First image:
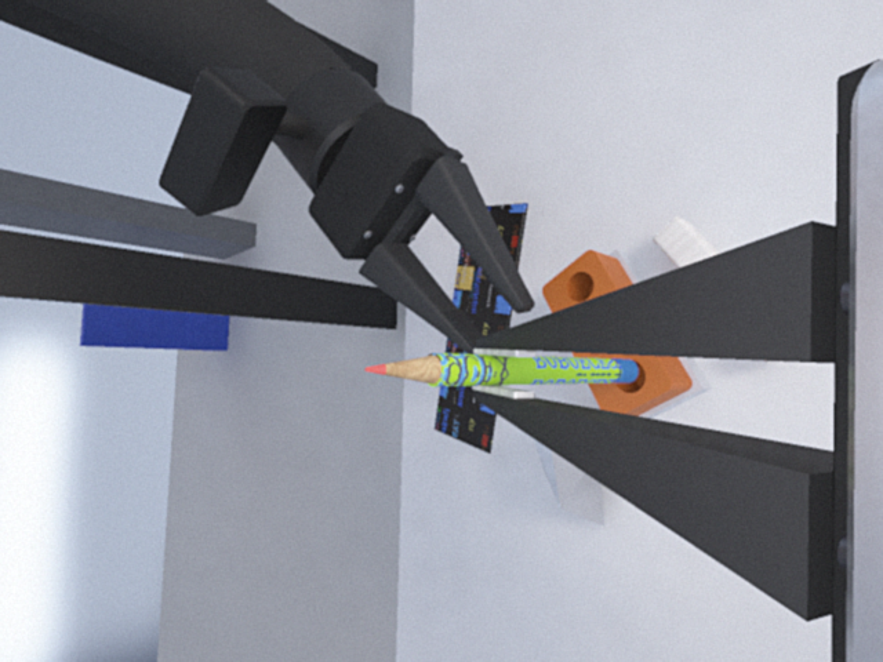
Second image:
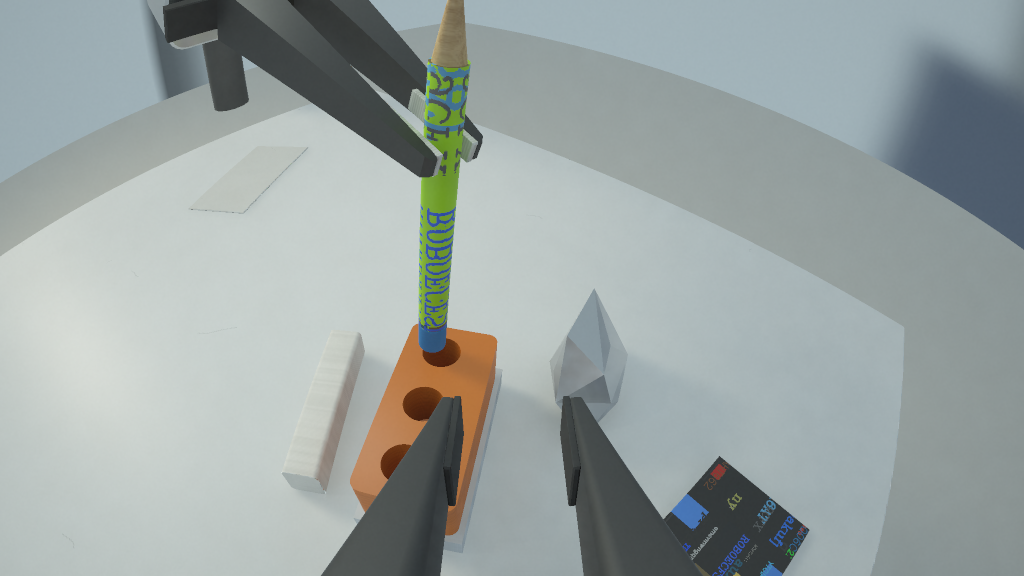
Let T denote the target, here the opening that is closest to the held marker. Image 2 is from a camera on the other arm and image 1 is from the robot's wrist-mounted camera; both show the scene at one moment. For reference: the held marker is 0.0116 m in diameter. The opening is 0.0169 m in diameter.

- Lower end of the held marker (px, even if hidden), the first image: [628, 370]
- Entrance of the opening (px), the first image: [629, 376]
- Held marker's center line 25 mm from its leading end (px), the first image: [597, 370]
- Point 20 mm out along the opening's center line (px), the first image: [609, 376]
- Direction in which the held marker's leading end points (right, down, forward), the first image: [0.80, 0.06, 0.60]
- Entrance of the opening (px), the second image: [441, 352]
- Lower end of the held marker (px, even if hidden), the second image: [432, 343]
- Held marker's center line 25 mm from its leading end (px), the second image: [433, 303]
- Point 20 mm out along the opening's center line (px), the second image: [439, 319]
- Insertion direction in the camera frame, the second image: [-0.07, 0.75, 0.66]
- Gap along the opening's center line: 6.0 mm
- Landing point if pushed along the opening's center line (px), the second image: [432, 352]
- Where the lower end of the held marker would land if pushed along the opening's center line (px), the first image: [634, 371]
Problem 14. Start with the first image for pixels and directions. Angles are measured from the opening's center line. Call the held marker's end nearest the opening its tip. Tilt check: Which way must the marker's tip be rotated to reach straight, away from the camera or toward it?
The tip must be rotated 5° away from the camera.
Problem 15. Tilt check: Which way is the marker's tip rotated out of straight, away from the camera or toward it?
The tip is rotated 5° toward the camera.
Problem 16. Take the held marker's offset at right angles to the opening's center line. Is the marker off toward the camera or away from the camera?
toward the camera
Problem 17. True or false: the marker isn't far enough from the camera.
True
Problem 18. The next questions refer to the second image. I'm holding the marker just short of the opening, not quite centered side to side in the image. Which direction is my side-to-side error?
Leftward.
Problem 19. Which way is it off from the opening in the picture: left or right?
Left
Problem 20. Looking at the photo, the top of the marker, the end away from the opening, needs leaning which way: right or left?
left
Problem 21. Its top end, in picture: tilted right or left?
right
